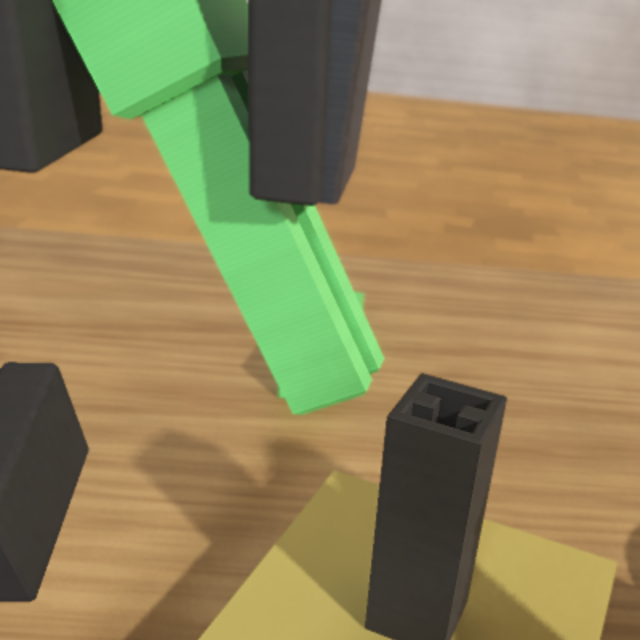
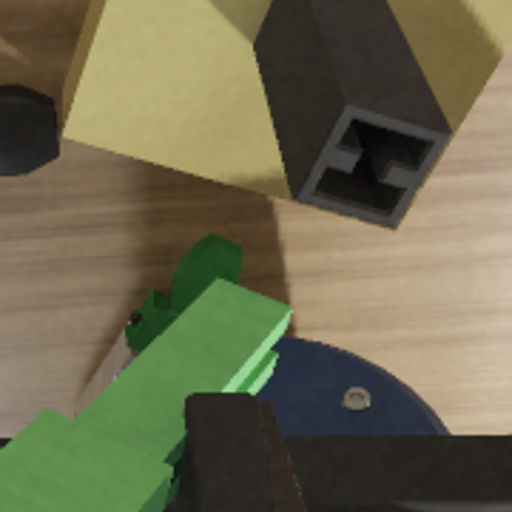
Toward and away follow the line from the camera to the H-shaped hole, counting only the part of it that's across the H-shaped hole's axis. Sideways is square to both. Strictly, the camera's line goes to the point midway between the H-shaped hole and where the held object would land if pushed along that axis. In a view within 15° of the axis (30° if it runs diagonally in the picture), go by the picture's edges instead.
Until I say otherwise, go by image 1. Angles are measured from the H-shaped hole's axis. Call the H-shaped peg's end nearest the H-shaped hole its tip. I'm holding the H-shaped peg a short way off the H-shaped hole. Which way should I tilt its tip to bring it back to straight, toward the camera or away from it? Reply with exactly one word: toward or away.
away
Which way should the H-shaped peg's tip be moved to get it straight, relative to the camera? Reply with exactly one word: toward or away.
away
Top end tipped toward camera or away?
away
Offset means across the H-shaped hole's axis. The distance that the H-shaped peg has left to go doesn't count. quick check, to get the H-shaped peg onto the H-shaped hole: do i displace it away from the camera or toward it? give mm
away from the camera, 15.4 mm
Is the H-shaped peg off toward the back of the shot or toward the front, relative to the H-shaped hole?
Toward the front
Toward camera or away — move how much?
15.4 mm away from the camera.
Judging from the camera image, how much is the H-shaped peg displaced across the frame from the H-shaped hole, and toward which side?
14.1 mm toward the left
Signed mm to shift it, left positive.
-14.1 mm
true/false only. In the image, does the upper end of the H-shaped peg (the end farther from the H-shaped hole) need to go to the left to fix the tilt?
false
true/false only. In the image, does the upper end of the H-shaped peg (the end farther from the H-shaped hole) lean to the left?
true
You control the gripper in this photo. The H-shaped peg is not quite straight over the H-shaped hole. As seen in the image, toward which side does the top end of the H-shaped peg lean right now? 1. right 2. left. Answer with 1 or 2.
2
